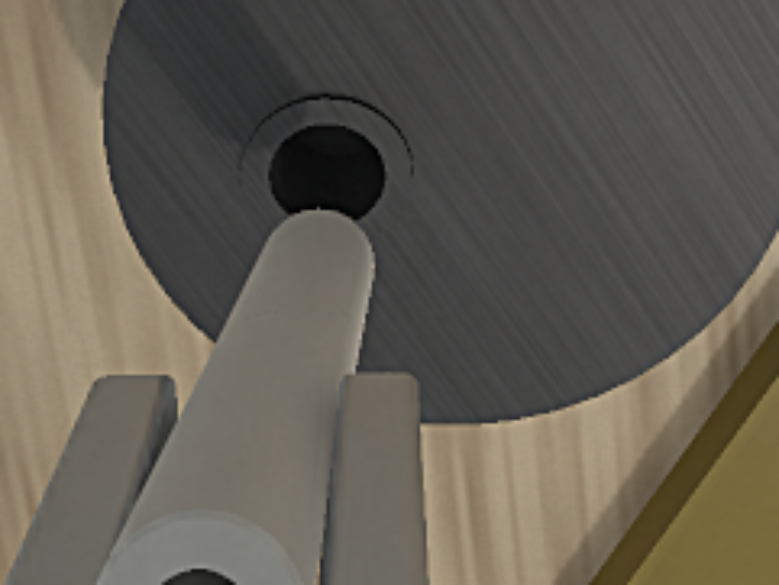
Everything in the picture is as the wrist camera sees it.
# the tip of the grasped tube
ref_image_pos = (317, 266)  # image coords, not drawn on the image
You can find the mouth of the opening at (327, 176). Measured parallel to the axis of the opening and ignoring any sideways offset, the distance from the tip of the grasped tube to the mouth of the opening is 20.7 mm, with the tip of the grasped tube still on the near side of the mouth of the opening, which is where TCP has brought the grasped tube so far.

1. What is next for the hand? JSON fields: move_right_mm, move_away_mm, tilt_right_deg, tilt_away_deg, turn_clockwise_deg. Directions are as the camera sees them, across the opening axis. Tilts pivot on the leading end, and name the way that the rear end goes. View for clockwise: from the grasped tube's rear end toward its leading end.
{"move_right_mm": -0.6, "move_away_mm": -0.6, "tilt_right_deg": 3, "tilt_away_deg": 18, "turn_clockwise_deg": 0}
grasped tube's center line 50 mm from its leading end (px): (265, 420)
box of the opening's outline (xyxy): [268, 124, 385, 227]
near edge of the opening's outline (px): (335, 124)
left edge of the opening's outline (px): (269, 169)
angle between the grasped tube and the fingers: 24.8°
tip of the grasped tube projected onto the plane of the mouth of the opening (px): (330, 180)
